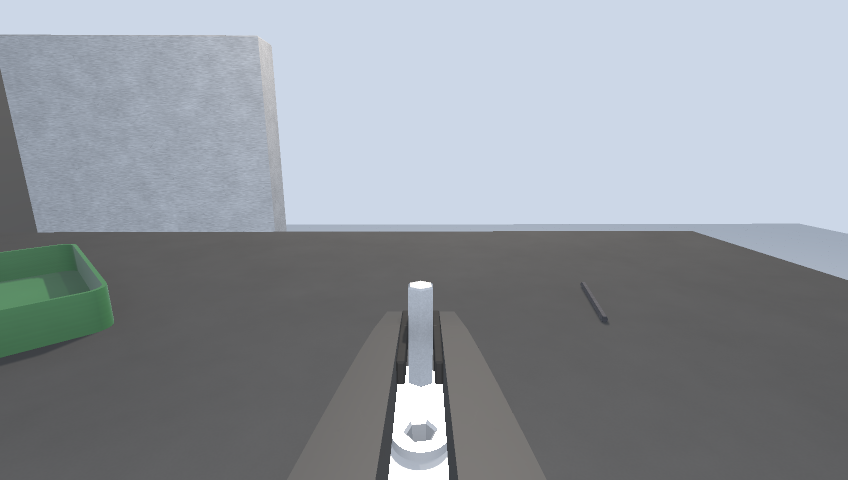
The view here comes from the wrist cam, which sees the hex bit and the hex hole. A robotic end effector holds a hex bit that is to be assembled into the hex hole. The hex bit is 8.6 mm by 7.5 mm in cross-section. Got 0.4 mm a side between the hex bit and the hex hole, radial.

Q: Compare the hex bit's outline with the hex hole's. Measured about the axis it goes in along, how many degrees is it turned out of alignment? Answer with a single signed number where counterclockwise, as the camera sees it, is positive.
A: +21.2 degrees
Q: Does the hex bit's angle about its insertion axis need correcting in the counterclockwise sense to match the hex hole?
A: No.
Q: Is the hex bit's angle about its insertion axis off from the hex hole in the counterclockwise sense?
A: Yes.
